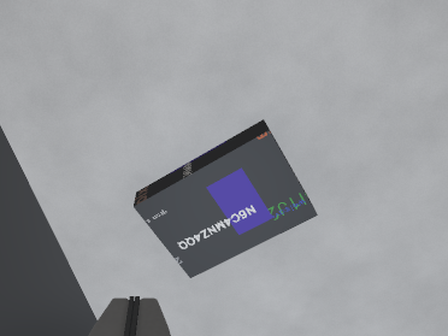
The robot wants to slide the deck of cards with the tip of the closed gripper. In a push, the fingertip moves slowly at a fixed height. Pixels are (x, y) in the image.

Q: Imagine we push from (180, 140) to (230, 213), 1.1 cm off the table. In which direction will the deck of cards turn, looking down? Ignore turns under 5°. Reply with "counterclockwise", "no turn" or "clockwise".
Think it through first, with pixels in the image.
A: In the image, it goes mostly down.
The center of mass is at (224, 203).
The push's line passes through the center of mass.
Pushing down, through the center of mass, slides it with almost no turn.
Answer: no turn
